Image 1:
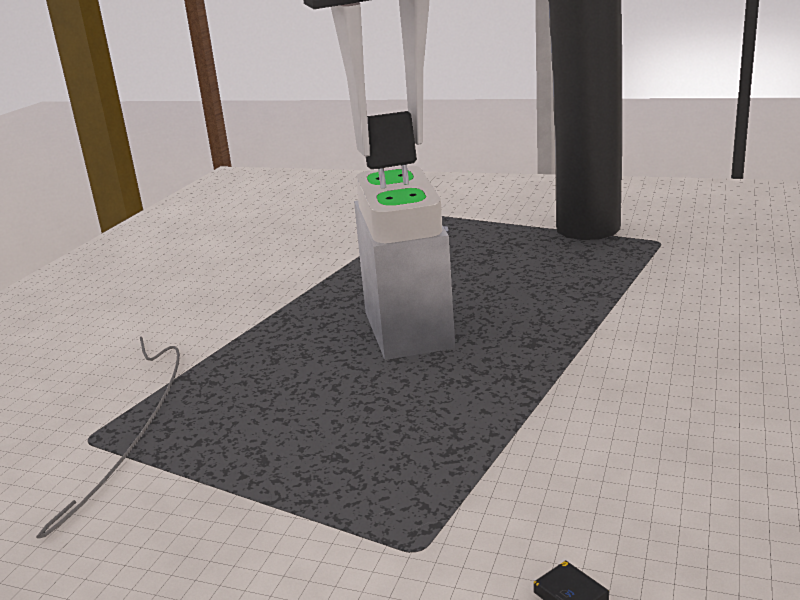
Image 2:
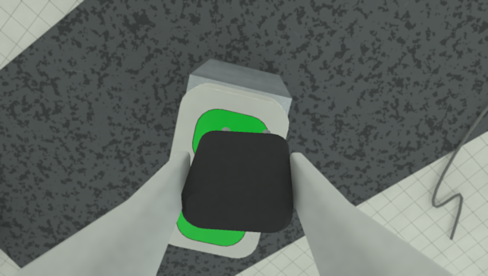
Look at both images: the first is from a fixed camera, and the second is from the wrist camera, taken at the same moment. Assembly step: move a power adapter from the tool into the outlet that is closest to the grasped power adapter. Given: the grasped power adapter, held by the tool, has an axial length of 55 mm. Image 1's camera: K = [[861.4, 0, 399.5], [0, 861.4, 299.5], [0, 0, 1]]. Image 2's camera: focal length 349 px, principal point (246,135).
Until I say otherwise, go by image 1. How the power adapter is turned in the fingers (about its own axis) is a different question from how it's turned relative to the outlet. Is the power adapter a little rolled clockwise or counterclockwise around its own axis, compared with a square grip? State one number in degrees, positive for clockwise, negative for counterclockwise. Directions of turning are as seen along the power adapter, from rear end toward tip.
0

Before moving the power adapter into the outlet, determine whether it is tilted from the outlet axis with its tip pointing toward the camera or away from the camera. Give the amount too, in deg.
18° toward

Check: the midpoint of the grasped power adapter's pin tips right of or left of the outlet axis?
Left

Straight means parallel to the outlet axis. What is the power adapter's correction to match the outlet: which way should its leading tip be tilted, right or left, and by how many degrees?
Left, 4 degrees

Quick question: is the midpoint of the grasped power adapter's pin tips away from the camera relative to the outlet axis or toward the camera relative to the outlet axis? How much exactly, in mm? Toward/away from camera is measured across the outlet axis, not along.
10 mm toward

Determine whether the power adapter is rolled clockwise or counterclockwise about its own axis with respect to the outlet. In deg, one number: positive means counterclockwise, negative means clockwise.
+11

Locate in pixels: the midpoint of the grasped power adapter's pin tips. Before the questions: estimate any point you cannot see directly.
(395,186)

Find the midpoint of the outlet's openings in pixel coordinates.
(401,196)

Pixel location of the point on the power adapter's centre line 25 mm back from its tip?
(390,153)

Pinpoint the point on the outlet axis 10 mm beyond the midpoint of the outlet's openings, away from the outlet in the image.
(400,184)

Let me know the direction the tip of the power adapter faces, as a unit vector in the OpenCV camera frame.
[0.13, 0.97, 0.20]

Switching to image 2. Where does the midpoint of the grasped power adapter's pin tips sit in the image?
(246,132)

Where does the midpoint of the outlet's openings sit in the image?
(230,141)

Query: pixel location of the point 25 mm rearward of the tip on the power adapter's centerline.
(242,162)

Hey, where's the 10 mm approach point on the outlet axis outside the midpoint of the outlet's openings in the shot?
(229,146)

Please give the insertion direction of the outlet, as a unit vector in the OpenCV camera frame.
[0.00, -0.21, 0.98]

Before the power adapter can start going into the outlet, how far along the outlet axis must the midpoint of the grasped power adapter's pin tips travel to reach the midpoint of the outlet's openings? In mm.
13 mm

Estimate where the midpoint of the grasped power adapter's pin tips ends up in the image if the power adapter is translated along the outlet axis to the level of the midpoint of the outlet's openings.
(246,126)

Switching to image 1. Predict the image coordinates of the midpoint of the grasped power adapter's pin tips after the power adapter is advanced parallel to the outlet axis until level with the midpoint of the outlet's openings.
(396,202)
